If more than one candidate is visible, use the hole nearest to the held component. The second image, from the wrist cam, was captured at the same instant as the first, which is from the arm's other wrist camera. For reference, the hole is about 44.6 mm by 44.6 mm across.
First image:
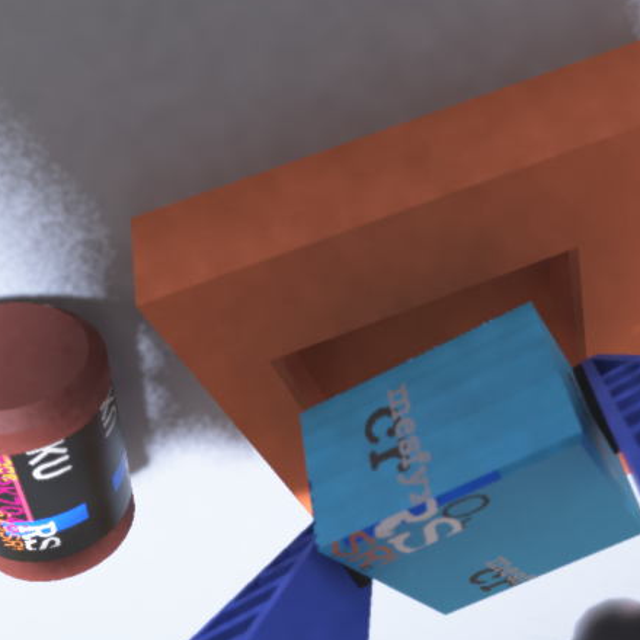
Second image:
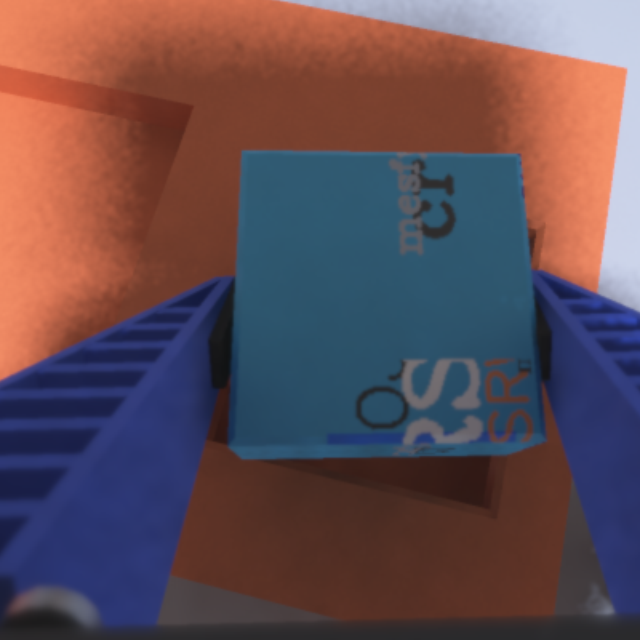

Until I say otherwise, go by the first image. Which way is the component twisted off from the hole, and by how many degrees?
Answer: Counterclockwise, 14°
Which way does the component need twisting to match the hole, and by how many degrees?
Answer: Clockwise, 14°
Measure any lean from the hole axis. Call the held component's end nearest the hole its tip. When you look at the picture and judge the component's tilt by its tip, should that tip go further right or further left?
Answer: The tip should go further left.
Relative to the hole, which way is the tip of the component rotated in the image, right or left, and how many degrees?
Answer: Right, 5 degrees
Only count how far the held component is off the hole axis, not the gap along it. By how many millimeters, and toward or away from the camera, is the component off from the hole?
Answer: 1.3 mm toward the camera.
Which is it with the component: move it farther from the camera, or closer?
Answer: Move it farther from the camera, 1.3 mm.
